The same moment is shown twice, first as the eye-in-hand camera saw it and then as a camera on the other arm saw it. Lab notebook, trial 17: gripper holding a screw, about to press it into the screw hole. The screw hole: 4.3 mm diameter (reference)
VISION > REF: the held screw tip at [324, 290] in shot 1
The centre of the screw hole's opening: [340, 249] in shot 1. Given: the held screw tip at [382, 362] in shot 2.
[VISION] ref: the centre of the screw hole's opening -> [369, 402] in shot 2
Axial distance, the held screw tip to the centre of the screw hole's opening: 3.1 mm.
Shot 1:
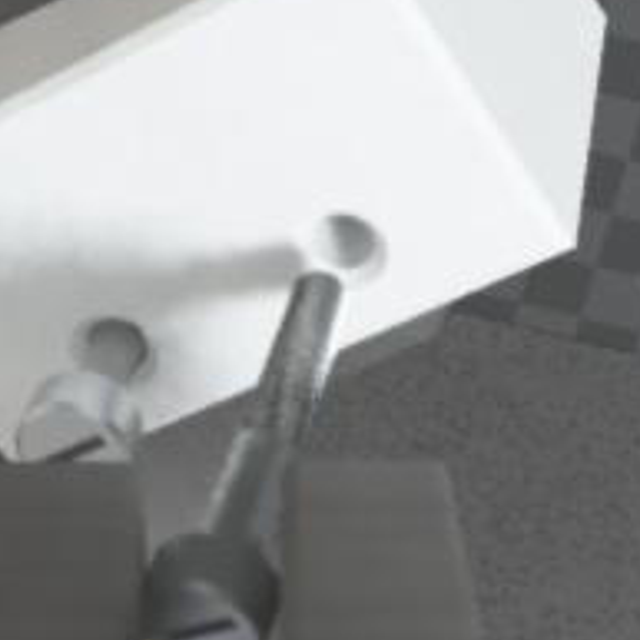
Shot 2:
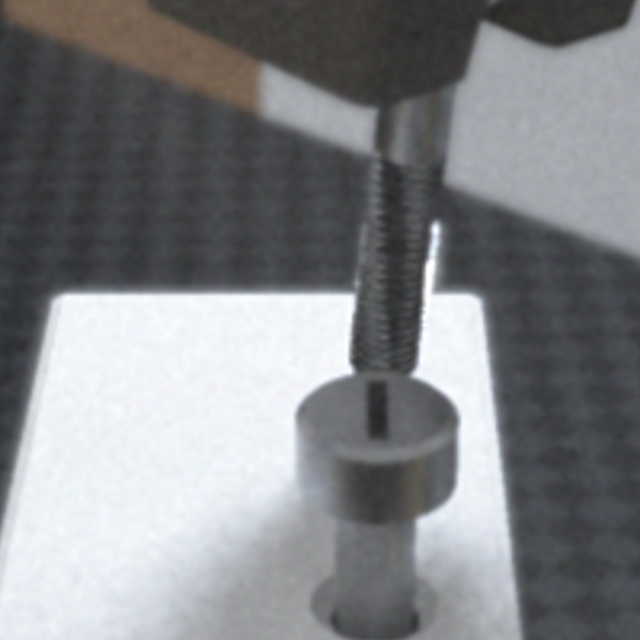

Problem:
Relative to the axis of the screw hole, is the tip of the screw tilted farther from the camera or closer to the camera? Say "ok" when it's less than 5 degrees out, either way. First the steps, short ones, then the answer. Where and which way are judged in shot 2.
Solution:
If it were straight, the screw would be seen about 59° from end-on
It's seen about 51° from end-on
Its back end leans 59 - 51 = 8° closer to the camera, so its tip points farther from the camera
Final answer: farther

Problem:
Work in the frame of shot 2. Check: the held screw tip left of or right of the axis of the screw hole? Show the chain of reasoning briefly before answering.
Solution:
Tip at [382, 362], screw hole at [369, 402]
Gap along the axis ≈ 3.1 mm
Pushed straight in, it lands at [382, 412]
Its miss has a component of 12.9 px right
Scale that way ≈ 18.07 px/mm
Offset = 12.9 / 18.07 = 0.7 mm
Final answer: right

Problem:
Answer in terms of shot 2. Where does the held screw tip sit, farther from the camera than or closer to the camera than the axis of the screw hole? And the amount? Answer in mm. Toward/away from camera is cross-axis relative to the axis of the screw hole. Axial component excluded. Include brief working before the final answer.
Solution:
Shot 2: tip at [382, 362], screw hole at [369, 402]
Shot 1: tip at [324, 290], screw hole at [340, 249]
Let g be the gap along the axis, d the offset away from shot 2's camera, and s the offset to the right in shot 2
s ≈ 0.7 mm
In shot 2 it looks 2.1 mm out along the axis: 0.85 g + 0.53 d = 2.1
In shot 1 it looks 2.8 mm out along the axis: 0.56 g - 0.59 d + 0.58 s = 2.8
Solving: g = 3.1 mm, d = -1.1 mm
Final answer: closer, 1.1 mm

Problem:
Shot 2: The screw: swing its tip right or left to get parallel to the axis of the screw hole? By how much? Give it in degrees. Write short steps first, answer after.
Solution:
Tip at [382, 362]
10 mm back along its center line: [401, 214]
If it were straight, that would be at [385, 197]
The difference has a component of 16.7 px right
At about 19.33 px/mm, that's 16.7 / 19.33 = 0.9 mm
Its back end leans asin(0.9 / 10) = 5° that way, so its tip points left
Final answer: right, 5 degrees
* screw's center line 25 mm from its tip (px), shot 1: [213, 590]
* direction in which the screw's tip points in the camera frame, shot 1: [0.25, -0.62, 0.74]
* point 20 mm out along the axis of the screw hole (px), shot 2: [372, 67]
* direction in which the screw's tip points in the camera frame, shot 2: [-0.08, 0.76, 0.64]
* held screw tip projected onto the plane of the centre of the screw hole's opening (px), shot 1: [332, 263]

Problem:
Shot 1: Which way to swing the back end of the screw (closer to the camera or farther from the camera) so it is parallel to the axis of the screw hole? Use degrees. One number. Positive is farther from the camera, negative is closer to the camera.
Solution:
-10
